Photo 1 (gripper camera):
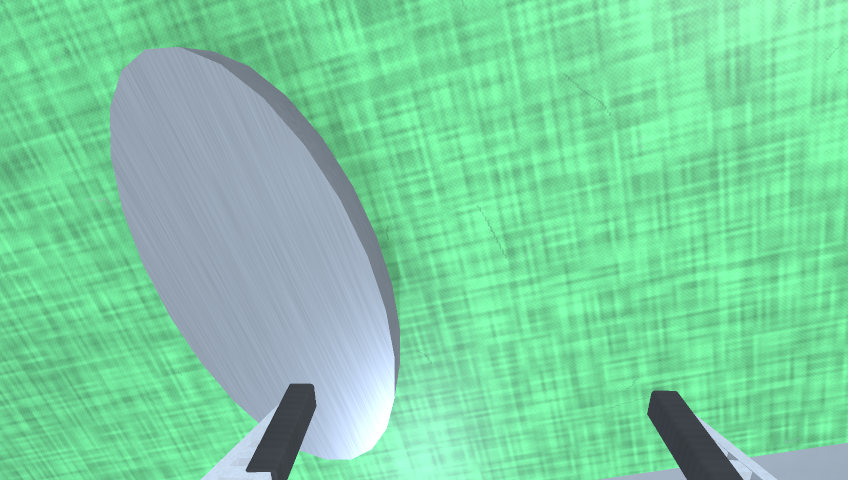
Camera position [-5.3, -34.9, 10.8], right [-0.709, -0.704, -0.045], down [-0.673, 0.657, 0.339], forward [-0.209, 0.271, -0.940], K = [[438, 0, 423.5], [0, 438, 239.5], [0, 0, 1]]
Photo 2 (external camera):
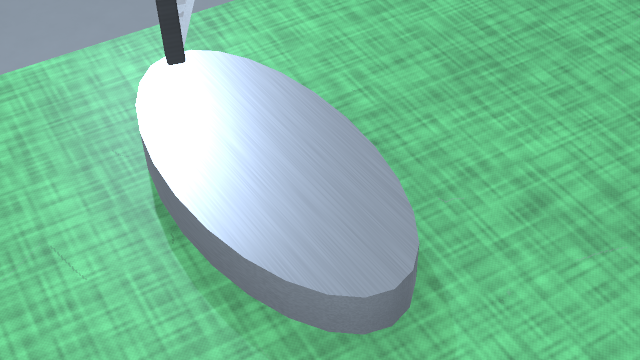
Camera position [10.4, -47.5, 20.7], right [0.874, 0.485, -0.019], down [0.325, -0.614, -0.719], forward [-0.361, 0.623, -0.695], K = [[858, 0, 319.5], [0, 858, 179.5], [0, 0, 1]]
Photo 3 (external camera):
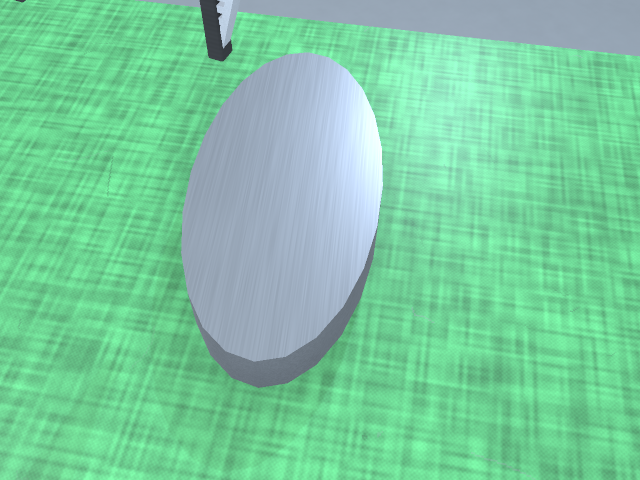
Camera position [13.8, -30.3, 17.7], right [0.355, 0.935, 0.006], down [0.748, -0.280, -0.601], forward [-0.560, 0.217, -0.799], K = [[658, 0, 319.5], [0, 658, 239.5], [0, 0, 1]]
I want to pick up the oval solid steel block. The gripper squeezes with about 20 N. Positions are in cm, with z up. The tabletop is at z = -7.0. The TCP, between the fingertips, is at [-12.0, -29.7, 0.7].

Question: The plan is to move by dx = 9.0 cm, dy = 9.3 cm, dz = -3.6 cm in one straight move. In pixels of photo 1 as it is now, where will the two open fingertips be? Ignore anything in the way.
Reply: [1, 326] and [243, 330]

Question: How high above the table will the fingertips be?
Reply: 4.1 cm

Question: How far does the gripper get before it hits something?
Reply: All the way
